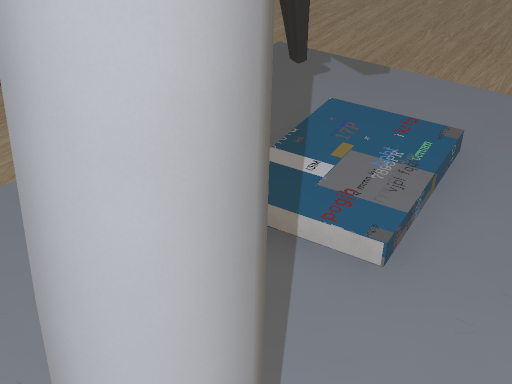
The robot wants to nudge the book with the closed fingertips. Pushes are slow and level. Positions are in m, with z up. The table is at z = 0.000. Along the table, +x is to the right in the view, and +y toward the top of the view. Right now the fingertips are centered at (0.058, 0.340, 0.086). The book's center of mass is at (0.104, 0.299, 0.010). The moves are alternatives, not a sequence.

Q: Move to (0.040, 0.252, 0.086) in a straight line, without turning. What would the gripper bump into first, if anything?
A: Nothing

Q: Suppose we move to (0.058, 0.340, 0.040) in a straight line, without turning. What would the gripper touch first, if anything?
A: Nothing

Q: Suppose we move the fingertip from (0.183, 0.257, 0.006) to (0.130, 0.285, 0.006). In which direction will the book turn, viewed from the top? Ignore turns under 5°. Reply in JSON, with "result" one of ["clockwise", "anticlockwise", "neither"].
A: {"result": "neither"}

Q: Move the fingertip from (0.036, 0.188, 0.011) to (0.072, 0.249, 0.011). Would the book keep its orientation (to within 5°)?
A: Yes

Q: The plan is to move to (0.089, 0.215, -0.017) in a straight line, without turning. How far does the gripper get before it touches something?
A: About 0.105 m

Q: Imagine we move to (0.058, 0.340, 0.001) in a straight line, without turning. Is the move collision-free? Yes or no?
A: No

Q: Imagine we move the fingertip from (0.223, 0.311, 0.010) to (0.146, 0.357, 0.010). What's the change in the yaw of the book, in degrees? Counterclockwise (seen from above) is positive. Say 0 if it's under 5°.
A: 26

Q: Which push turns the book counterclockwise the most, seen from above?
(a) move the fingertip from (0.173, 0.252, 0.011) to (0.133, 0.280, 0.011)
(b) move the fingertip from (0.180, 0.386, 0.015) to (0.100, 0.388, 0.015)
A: (b)

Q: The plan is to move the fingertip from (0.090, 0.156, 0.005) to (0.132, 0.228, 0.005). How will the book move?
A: It slides, and turns counterclockwise by about 15° (seen from above).

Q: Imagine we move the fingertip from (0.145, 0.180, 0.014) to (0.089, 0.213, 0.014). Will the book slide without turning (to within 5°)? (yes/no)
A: no

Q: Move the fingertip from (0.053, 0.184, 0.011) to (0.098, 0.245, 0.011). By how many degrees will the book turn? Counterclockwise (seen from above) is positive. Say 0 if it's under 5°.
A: 7

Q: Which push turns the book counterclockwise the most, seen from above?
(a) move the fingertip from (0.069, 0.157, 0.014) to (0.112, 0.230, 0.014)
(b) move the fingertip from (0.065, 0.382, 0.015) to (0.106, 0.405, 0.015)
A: (a)

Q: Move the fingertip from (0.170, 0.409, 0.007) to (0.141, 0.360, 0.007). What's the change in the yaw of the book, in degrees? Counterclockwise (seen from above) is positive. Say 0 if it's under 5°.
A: 0
